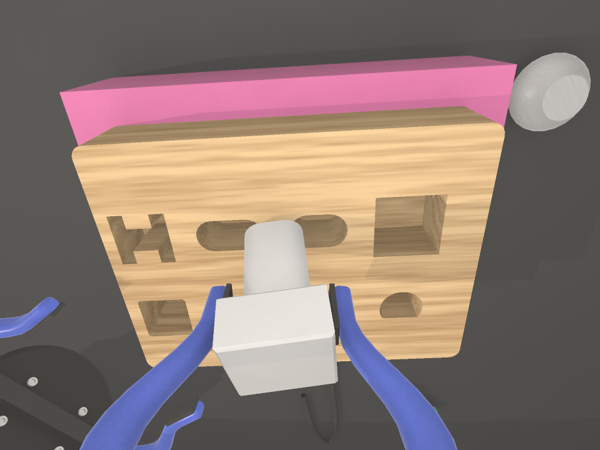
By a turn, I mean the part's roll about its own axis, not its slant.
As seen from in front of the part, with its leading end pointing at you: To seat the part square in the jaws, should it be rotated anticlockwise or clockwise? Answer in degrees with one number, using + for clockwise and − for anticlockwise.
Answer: -6
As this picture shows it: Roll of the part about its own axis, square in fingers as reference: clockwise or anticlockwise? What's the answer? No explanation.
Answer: anticlockwise
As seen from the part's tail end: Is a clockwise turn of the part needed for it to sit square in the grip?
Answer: yes
